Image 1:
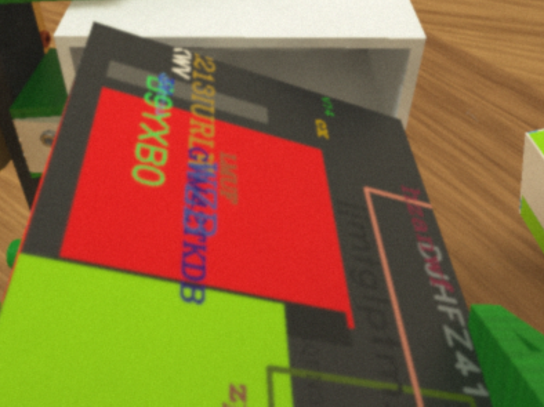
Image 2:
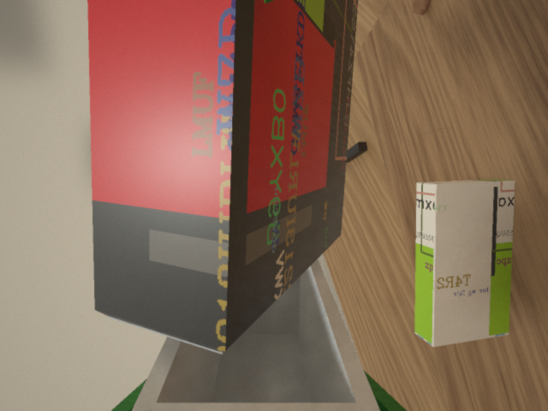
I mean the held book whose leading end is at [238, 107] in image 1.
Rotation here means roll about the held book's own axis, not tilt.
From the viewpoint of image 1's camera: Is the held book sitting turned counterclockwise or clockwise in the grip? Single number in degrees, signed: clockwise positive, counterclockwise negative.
24

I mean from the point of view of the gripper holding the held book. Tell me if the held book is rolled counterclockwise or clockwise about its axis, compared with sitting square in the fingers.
clockwise

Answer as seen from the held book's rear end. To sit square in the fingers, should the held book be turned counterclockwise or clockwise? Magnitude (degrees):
counterclockwise, 24°

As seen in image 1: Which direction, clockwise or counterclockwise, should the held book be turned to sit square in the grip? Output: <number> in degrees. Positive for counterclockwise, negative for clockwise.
24
